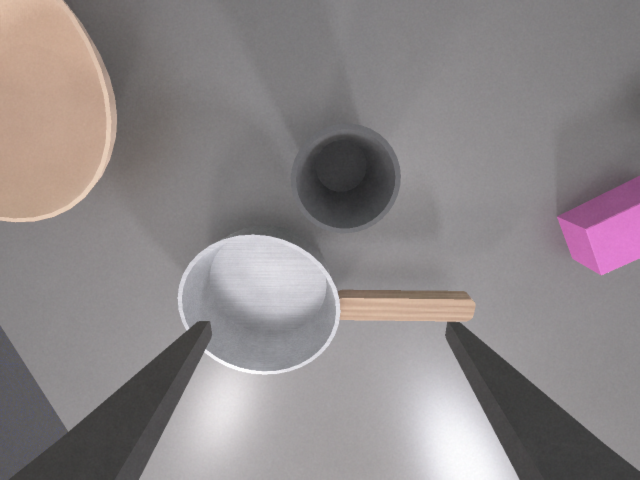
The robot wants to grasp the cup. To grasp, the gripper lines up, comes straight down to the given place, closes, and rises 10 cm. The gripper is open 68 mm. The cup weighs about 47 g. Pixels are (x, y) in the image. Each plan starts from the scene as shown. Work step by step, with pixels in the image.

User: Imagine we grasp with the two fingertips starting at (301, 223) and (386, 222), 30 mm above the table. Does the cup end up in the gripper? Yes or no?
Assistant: Way in: clear.
Between the pads: nothing. They close 3 mm to the side of it.
Answer: No

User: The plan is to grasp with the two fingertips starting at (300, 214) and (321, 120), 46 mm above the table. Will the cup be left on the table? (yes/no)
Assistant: Way in: clear.
The fingers overlap it by 24 mm from their tips.
They meet a corner or a slope.
That's too steep for friction to hold.
Answer: yes
